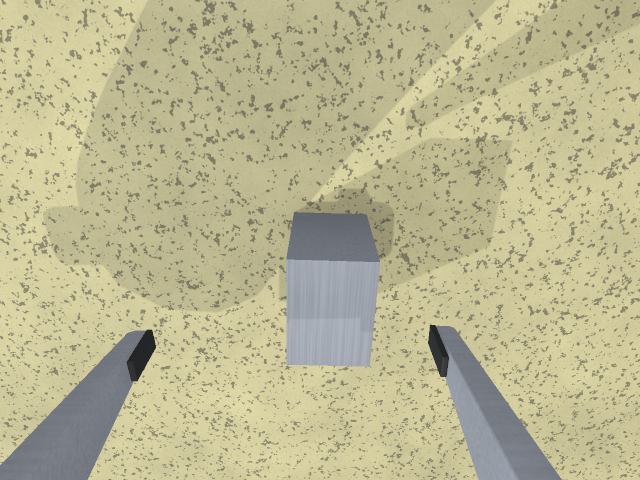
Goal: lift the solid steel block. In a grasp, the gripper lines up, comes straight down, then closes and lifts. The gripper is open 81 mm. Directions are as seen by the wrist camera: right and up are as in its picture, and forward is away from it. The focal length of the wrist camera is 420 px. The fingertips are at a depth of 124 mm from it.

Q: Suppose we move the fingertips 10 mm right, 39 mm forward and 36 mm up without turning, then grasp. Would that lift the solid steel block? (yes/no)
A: no

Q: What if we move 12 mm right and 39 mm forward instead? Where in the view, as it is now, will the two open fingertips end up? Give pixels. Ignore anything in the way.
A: (225, 314) and (433, 311)
